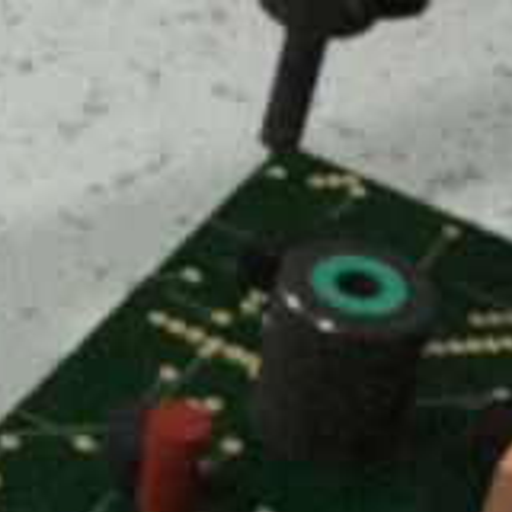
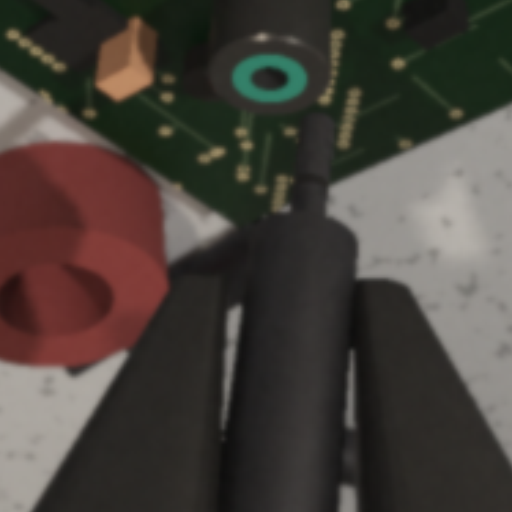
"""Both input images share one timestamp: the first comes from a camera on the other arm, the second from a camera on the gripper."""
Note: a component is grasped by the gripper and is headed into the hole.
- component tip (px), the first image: x=278, y=145
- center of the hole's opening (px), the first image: x=358, y=285
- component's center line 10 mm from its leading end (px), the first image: x=305, y=43
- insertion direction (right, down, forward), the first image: [-0.15, 0.66, 0.73]
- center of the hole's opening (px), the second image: x=269, y=78
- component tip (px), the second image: x=317, y=119
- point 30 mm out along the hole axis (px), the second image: x=262, y=331
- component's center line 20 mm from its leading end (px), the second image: x=298, y=300
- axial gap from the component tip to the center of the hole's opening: 11.3 mm
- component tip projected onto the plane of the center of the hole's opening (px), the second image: x=317, y=33
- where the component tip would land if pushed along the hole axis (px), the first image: x=254, y=258
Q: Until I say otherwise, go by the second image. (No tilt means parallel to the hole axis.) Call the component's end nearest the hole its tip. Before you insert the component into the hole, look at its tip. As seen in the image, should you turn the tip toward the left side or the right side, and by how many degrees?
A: The left side, 5.2 degrees
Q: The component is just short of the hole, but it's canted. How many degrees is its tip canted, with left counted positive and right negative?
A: -5.2°
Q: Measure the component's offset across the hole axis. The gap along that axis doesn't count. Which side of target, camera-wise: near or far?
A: Near.
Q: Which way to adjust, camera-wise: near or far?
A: Far.
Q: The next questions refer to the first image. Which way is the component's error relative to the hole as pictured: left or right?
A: Left
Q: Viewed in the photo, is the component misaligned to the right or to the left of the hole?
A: Left
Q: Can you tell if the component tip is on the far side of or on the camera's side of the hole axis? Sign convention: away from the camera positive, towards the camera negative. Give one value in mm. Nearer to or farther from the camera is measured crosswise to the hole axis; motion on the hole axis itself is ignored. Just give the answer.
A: 0.2
